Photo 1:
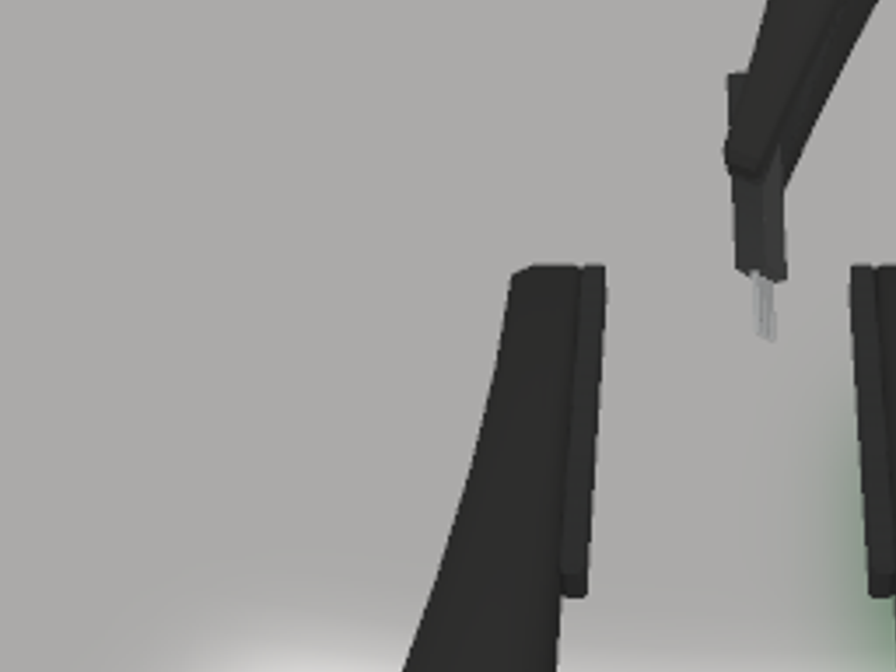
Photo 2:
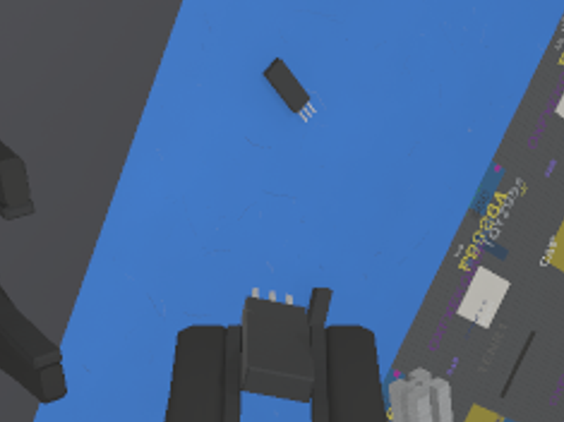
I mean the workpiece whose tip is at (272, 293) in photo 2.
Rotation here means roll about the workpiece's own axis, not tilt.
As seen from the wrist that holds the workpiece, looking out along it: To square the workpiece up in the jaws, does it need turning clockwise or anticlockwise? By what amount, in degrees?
anticlockwise, 13°
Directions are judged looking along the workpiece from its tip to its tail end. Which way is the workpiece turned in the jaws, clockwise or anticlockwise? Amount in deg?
anticlockwise, 13°
